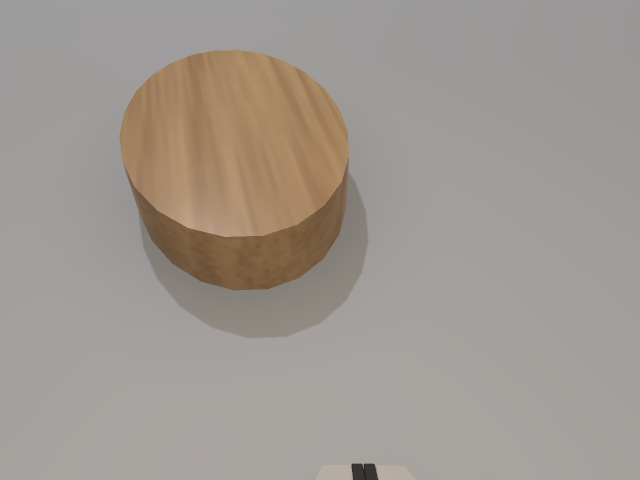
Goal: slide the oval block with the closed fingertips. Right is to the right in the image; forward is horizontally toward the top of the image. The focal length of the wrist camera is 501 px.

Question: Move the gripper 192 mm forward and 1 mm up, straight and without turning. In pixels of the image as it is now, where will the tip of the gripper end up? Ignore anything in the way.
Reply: (340, 69)

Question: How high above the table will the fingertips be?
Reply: 17 mm

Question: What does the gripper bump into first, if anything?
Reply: The oval block

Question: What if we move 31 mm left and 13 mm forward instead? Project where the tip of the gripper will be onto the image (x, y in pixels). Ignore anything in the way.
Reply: (227, 417)

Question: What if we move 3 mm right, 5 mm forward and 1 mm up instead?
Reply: (373, 451)

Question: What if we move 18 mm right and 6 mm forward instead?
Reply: (440, 447)
